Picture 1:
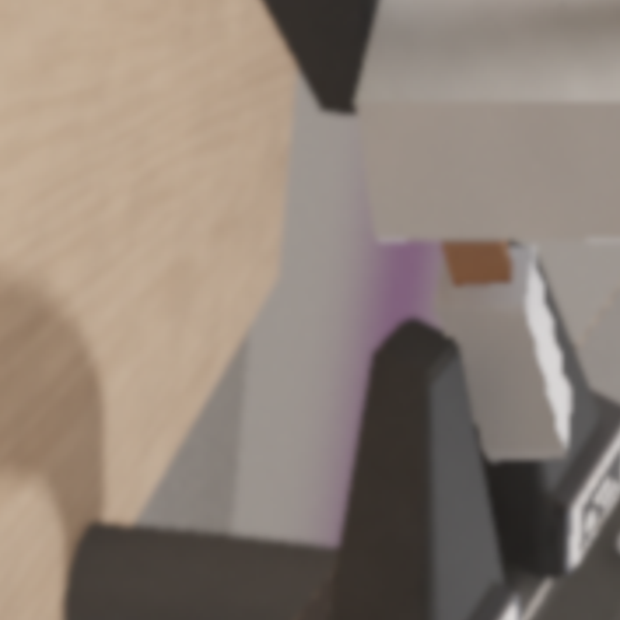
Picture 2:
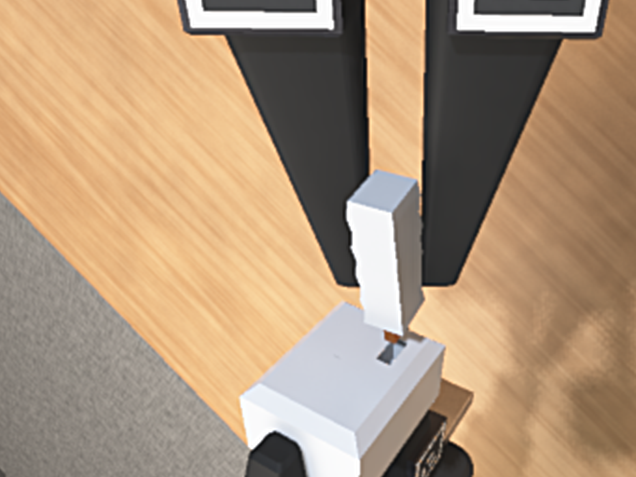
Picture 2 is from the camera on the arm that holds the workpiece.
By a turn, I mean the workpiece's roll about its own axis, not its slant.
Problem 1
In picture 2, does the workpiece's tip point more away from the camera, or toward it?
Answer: away
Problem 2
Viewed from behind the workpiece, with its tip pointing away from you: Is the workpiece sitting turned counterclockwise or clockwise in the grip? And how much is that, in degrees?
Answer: clockwise, 27°
